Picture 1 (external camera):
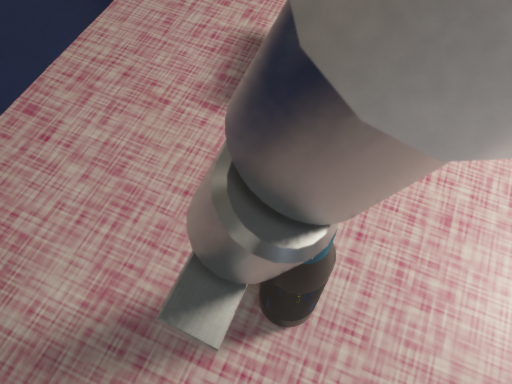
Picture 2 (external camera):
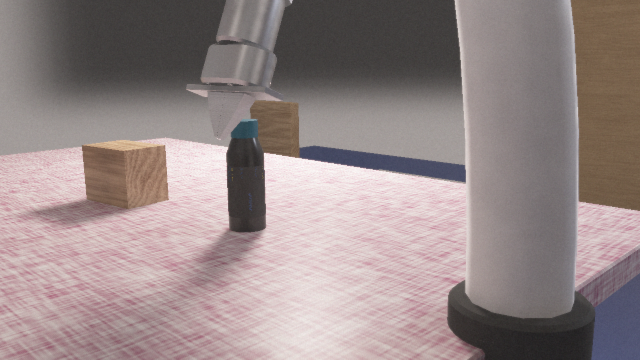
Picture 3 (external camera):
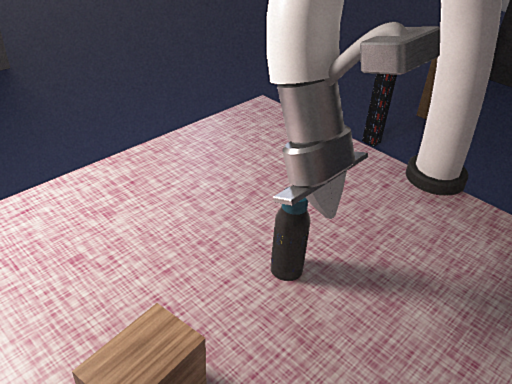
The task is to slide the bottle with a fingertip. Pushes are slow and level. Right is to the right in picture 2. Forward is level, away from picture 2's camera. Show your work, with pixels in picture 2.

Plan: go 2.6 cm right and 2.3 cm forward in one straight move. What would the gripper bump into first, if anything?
Path of the gripper's tip: (219, 139) to (248, 136)
Height above the table: 9.8 cm to 9.8 cm
After 1.5 cm, a finger hits the bottle at (232, 121).
Answer: The bottle
